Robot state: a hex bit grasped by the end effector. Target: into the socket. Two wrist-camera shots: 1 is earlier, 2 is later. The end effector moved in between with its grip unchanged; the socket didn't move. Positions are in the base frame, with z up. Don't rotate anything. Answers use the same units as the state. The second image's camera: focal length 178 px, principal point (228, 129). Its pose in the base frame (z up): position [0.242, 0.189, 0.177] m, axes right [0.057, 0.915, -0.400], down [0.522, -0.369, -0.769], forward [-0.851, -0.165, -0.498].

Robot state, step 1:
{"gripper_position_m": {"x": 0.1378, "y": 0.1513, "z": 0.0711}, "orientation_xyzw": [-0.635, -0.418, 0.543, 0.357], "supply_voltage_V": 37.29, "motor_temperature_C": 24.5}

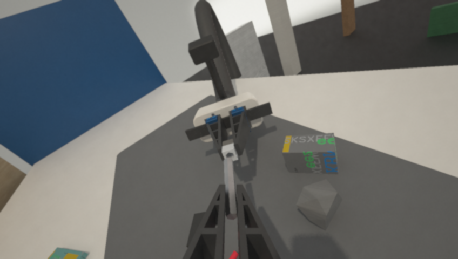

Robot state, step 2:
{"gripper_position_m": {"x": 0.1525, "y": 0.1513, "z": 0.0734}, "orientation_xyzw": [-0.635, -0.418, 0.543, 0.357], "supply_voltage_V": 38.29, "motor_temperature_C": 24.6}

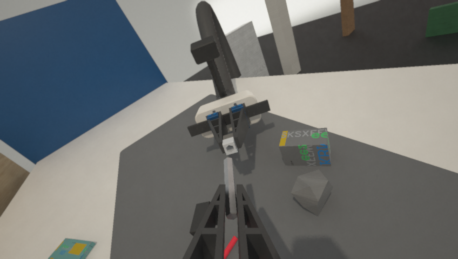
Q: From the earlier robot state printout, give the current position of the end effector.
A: {"x": 0.1525, "y": 0.1513, "z": 0.0734}
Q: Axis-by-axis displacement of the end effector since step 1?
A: {"x": 0.0147, "y": 0.0000, "z": 0.0023}
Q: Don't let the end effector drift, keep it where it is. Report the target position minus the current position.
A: {"x": 0.0000, "y": 0.0000, "z": 0.0000}
